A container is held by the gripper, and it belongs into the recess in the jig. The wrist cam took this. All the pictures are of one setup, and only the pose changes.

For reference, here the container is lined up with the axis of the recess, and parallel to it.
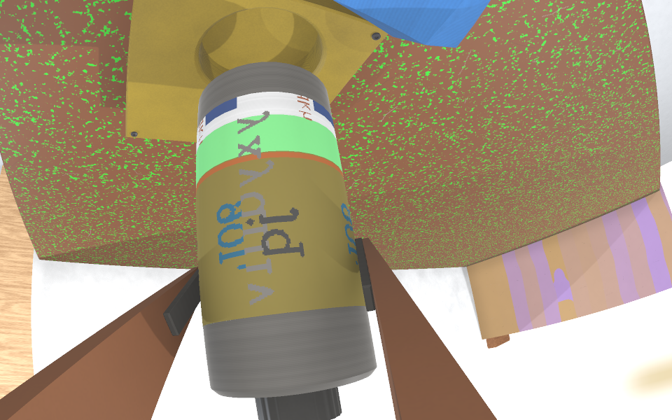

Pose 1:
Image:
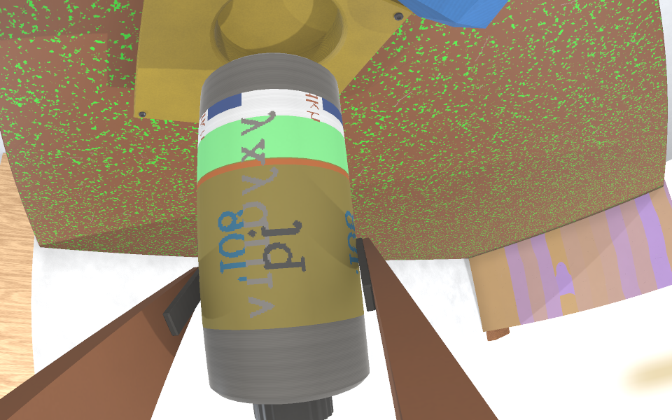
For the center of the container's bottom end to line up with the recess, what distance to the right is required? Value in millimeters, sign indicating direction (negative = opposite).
5.7
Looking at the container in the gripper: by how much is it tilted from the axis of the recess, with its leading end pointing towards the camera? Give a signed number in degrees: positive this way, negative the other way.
6
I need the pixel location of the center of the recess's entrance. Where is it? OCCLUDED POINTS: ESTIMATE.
[279, 36]
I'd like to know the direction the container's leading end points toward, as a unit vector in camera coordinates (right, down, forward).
[-0.10, -0.97, 0.22]

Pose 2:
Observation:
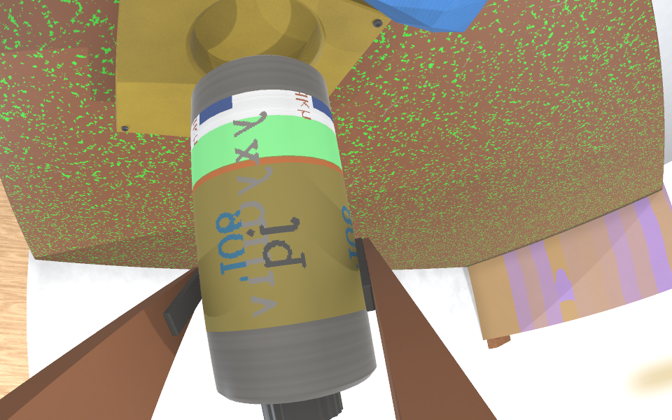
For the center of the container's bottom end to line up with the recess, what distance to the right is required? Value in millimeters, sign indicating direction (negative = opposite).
-0.4
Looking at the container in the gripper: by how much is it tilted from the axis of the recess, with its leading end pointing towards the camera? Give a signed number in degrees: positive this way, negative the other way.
6
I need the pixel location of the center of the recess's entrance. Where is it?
[255, 47]
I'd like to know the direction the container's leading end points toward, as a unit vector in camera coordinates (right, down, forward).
[-0.16, -0.96, 0.23]

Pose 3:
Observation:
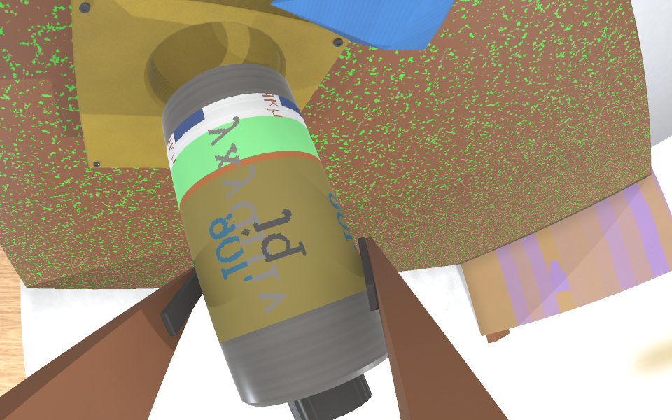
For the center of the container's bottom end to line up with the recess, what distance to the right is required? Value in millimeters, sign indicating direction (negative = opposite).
-3.8
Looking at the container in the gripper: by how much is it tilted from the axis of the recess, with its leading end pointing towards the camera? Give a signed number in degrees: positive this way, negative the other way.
2
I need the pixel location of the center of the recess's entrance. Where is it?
[215, 77]
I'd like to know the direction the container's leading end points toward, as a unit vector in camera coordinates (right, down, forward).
[-0.37, -0.89, 0.25]

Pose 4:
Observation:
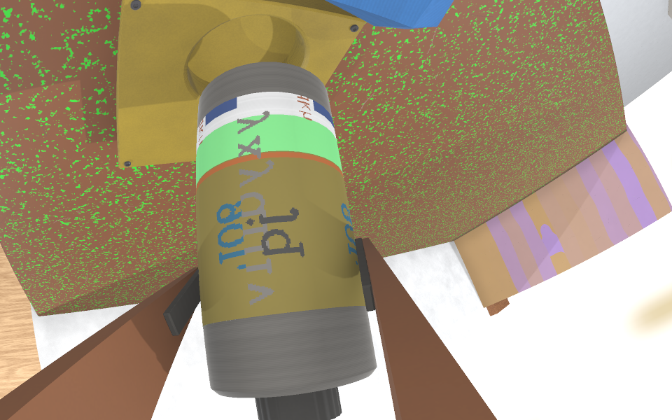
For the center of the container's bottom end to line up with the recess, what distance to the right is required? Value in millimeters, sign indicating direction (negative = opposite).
-1.1
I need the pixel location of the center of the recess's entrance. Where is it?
[248, 67]
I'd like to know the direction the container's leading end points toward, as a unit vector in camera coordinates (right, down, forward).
[-0.16, -0.93, 0.34]

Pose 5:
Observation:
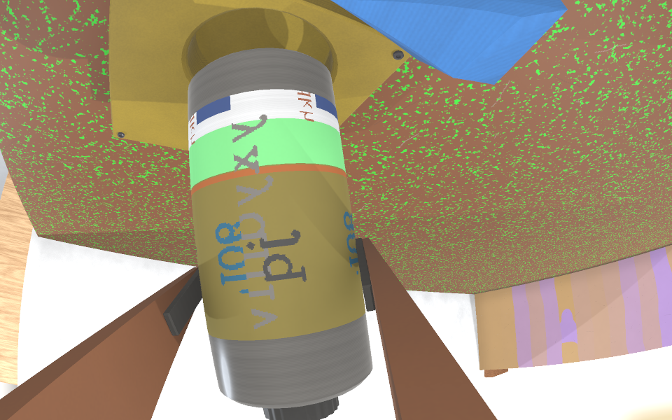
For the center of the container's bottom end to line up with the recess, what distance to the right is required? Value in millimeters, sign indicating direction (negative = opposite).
-1.2
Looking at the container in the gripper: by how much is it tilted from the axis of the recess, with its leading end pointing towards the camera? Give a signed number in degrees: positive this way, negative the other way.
12
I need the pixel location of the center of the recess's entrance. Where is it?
[258, 69]
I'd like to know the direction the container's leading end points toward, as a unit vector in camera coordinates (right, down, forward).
[-0.14, -0.98, 0.11]

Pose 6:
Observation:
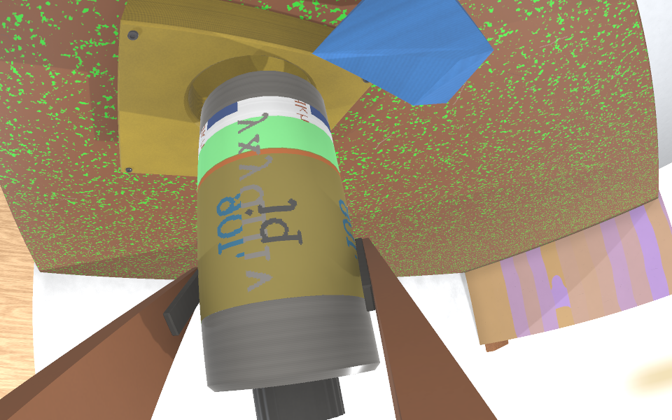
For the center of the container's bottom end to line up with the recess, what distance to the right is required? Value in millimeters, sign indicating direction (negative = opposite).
-5.3
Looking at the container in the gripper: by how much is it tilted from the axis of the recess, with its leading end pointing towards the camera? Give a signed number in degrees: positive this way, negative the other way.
-7
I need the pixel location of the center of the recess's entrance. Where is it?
[250, 103]
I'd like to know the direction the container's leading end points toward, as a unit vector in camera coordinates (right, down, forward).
[-0.18, -0.88, 0.44]

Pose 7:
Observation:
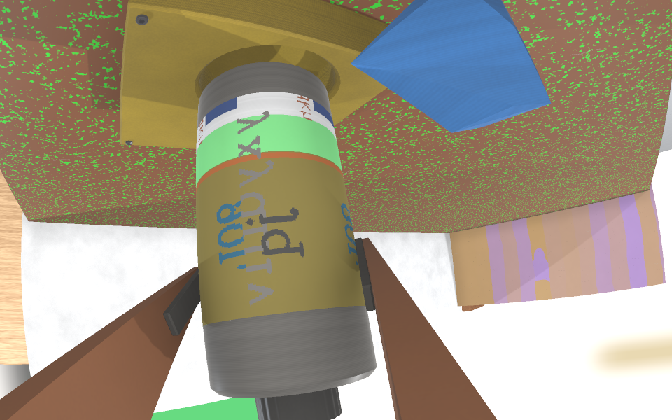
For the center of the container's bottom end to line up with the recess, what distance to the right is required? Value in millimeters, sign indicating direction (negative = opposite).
1.9
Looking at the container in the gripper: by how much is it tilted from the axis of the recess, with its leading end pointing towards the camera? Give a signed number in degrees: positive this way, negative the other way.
-10
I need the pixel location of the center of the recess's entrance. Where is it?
[267, 88]
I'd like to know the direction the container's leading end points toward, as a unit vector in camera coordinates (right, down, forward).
[-0.16, -0.93, 0.34]
